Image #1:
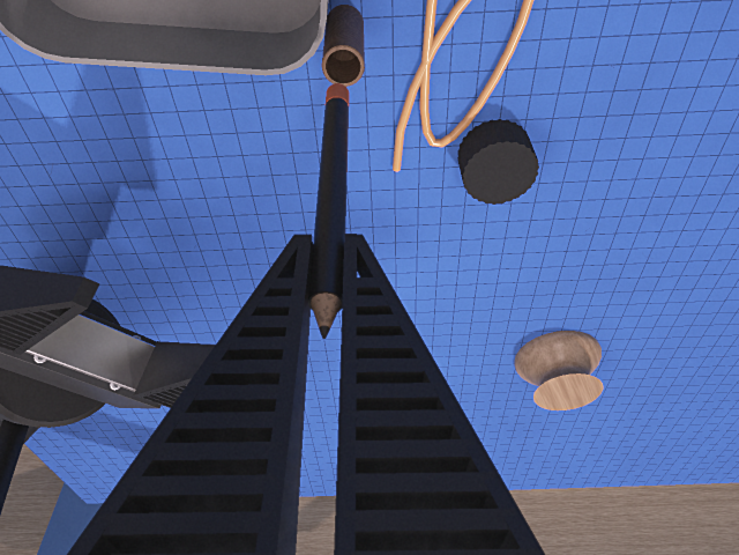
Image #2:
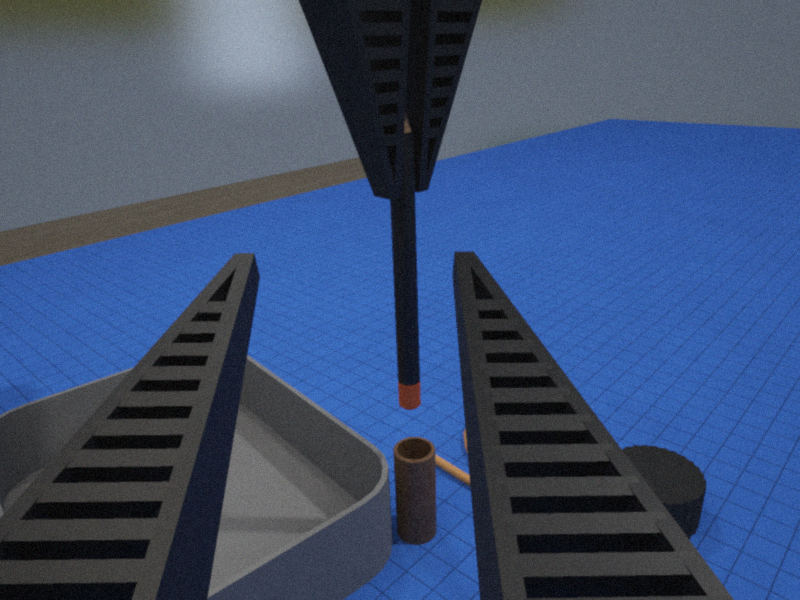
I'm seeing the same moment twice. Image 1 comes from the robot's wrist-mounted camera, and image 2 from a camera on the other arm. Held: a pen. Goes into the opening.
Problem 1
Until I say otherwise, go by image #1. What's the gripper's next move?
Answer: It's lined up and straight, so slide it straight in.
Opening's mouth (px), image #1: [343, 66]
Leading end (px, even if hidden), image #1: [337, 92]
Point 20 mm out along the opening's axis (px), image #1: [342, 89]
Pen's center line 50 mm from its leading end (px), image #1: [333, 166]
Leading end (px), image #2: [409, 405]
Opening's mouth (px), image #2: [414, 448]
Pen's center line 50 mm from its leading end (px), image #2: [405, 293]
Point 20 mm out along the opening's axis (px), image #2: [412, 409]
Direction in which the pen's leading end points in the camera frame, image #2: [0.04, 0.92, 0.39]
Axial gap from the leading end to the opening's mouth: 23 mm
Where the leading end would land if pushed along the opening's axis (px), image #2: [411, 450]
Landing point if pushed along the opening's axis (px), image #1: [339, 66]

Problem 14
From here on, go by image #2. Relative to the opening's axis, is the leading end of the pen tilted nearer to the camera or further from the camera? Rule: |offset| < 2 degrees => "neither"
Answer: neither

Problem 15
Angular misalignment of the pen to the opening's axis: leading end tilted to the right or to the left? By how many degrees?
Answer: 0 degrees
